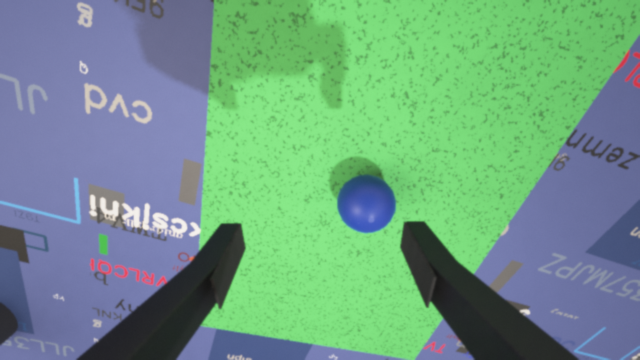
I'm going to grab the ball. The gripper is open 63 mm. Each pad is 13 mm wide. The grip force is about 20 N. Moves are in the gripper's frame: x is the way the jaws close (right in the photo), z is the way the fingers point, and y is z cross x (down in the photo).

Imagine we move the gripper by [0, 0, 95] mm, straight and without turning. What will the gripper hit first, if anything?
Nothing
